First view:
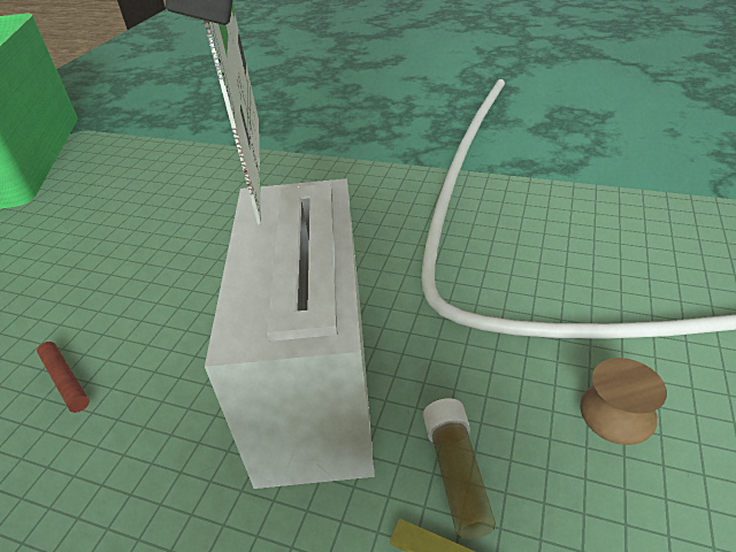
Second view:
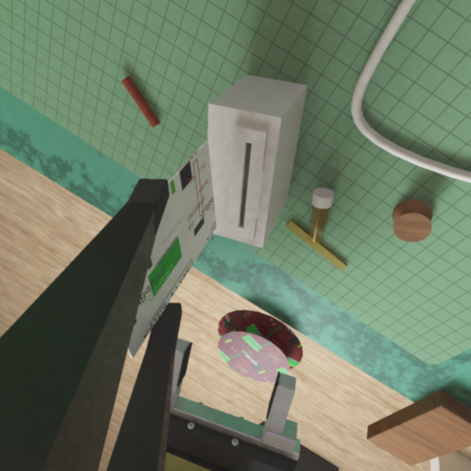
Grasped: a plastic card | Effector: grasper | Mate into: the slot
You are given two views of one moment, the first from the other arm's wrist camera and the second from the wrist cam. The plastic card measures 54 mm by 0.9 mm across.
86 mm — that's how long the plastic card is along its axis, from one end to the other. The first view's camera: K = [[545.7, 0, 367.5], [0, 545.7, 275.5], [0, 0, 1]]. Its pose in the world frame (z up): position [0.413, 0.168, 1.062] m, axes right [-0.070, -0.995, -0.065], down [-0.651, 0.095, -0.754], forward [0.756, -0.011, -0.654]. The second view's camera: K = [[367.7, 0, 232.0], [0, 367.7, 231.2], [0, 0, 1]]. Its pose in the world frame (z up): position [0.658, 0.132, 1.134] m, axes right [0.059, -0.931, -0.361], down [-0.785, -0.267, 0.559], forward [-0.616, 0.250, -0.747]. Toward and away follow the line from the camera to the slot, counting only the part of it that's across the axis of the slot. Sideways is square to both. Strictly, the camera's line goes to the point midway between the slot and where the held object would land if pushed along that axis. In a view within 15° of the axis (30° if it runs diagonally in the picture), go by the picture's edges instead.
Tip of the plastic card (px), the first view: (258, 166)
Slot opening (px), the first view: (304, 246)
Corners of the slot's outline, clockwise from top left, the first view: (301, 197), (309, 196), (307, 308), (296, 309)
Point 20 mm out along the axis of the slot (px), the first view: (294, 190)
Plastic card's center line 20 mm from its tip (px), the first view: (243, 104)
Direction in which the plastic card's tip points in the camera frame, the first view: [0.06, 0.69, 0.72]
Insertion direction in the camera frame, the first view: [0.06, 0.75, 0.65]
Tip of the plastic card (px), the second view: (212, 187)
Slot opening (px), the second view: (244, 188)
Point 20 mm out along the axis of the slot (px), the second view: (231, 206)
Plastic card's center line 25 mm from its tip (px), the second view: (190, 216)
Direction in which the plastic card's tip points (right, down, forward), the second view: [0.36, -0.63, 0.69]
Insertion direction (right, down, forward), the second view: [0.36, -0.56, 0.75]
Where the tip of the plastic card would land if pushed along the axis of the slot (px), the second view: (228, 168)
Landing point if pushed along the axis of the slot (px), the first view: (272, 229)

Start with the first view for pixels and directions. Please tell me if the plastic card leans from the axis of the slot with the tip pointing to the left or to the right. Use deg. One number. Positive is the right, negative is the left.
0.7

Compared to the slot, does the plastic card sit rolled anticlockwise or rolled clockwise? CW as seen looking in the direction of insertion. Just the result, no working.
Anticlockwise

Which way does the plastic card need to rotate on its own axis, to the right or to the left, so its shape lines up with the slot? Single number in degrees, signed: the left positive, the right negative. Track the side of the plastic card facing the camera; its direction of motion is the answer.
4.4

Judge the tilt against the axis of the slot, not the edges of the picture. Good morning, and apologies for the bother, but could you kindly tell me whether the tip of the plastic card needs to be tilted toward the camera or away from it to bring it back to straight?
Toward

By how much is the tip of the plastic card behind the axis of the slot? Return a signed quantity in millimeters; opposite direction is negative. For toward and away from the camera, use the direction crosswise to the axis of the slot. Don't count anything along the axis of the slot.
11.9

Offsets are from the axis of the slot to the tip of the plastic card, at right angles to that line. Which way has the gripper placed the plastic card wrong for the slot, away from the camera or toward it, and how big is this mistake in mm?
Away from the camera, 11.9 mm.

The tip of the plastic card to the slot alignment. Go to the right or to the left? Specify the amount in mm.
8.7 mm right

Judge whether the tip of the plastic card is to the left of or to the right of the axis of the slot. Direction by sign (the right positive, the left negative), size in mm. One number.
-8.7

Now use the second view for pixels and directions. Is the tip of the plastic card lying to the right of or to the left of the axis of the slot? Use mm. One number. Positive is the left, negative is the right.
14.2

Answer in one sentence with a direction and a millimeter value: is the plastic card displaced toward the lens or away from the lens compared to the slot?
It is displaced 4.0 mm toward the lens.

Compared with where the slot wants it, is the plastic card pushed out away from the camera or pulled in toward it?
Pulled in

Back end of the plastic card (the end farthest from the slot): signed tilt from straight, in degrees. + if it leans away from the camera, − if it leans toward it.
4.4°

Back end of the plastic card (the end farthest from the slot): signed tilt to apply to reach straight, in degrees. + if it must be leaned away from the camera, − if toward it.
-4.4°
